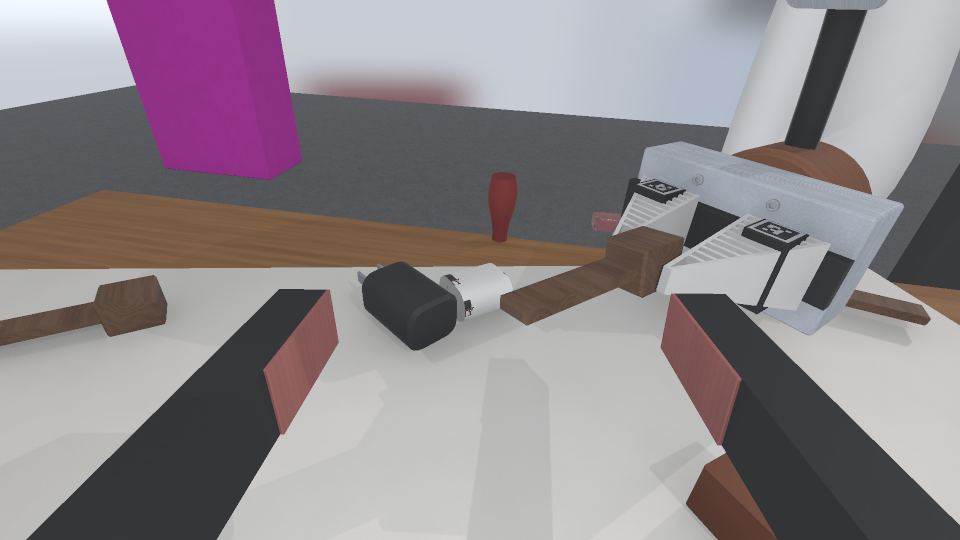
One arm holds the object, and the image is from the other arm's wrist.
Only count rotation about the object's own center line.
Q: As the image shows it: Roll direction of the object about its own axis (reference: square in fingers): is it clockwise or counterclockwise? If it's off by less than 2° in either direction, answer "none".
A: counterclockwise

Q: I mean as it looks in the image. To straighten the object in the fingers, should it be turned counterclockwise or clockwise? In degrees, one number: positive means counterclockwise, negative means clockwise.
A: -9

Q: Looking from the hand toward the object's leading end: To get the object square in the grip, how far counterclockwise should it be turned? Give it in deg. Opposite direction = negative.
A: 9

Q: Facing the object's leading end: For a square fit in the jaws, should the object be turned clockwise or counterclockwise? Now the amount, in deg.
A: 9° clockwise
